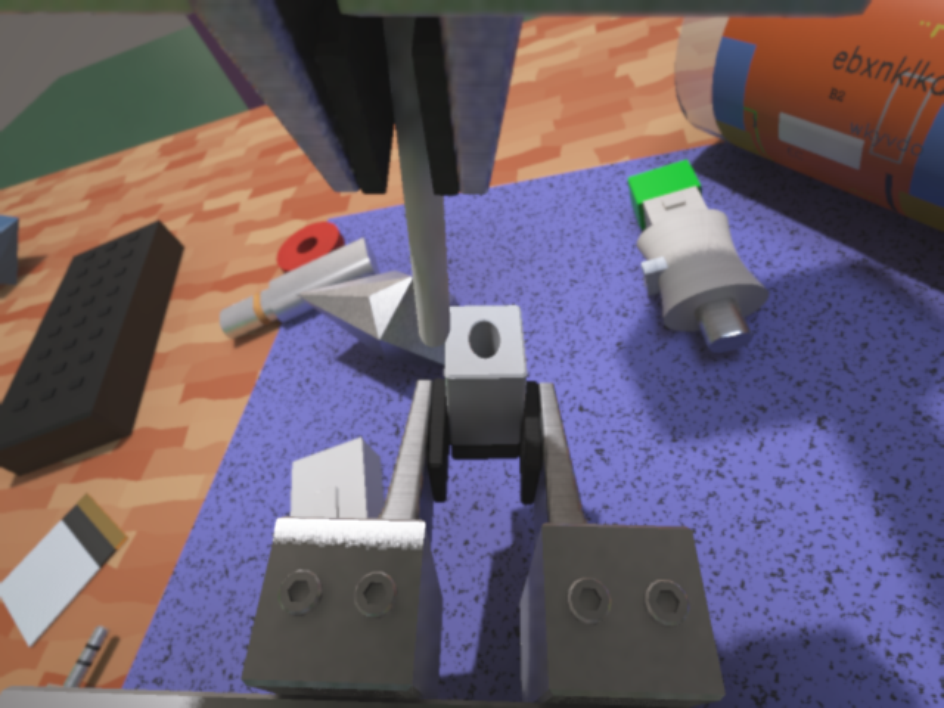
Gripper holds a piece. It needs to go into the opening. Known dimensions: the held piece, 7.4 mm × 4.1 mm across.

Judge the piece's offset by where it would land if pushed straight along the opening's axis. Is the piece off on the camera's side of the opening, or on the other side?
the camera's side
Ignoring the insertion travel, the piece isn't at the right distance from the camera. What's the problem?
It's too close to the camera.
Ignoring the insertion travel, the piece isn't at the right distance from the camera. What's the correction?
Move it farther from the camera.
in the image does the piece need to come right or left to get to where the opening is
right
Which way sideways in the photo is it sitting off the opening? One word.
left
